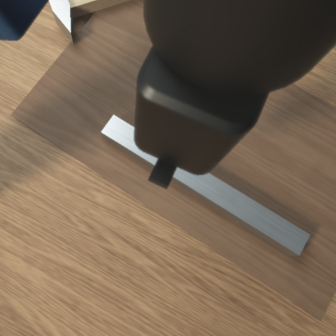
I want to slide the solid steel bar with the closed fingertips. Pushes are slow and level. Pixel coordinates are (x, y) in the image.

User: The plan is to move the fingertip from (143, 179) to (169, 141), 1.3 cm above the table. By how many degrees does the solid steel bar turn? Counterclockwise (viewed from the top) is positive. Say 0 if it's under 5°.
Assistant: -18
